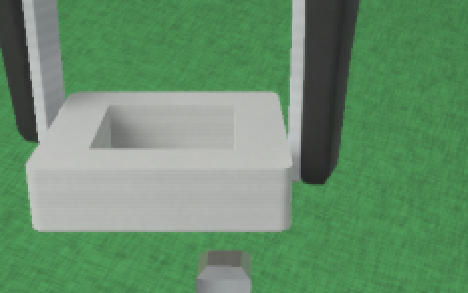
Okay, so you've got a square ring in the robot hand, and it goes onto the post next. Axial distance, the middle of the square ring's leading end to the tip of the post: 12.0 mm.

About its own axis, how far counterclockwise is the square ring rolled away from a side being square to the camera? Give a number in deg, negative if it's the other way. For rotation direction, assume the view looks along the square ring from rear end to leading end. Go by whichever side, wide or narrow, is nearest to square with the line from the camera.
-5
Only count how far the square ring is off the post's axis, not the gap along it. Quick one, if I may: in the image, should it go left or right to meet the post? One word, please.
right
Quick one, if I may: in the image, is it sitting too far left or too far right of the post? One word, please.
left
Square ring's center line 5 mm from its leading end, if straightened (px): [168, 148]
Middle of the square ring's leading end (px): [169, 182]
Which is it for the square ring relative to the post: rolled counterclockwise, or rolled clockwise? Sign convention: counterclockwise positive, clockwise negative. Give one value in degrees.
+2
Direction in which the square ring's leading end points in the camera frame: [0.00, 0.90, 0.43]
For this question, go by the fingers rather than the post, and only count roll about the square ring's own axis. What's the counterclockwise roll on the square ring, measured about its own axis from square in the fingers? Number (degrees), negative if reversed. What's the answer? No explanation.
+22
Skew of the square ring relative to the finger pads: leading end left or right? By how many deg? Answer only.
0°
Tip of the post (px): [224, 258]
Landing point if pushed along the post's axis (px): [171, 256]
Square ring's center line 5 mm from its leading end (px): [168, 148]
